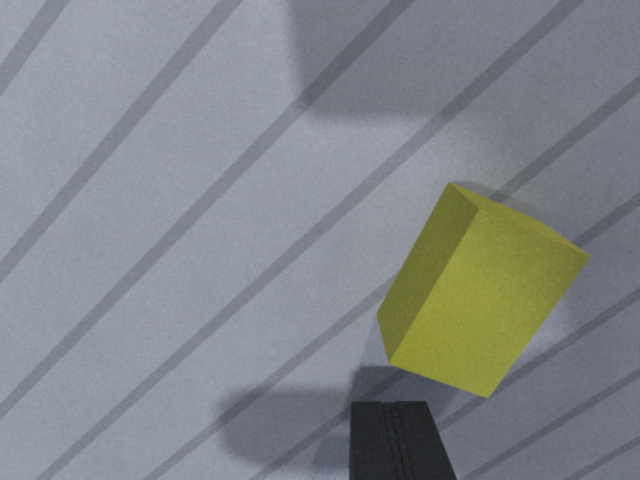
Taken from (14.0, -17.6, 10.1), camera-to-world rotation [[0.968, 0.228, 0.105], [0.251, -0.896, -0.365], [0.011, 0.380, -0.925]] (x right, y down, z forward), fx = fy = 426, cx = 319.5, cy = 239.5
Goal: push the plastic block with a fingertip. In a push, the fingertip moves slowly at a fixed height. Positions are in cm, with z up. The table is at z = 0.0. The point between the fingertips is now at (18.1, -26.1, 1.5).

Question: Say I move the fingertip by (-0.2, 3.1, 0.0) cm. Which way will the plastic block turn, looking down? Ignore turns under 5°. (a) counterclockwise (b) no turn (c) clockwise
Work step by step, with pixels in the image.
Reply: The push goes from (386, 435) to (416, 339).
In the image, it goes mostly up.
The center of mass is at (468, 289). Projected to the push's height, it's at (474, 298).
The push's line passes left of the center of mass.
Pushing up, left of the center of mass, turns it clockwise.
Answer: c

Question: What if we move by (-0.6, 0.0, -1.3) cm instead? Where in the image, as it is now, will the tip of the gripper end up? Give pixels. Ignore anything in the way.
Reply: (360, 397)
